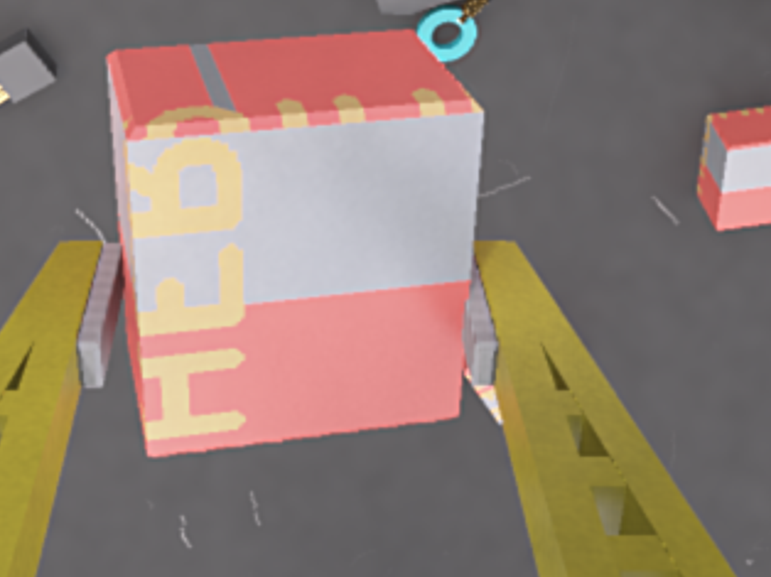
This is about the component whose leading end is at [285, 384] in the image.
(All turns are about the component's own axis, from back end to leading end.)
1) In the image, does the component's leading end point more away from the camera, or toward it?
away
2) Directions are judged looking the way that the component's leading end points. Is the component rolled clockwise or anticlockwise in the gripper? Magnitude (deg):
11.8° anticlockwise
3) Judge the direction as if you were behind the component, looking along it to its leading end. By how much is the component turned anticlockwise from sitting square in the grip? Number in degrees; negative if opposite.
11.8
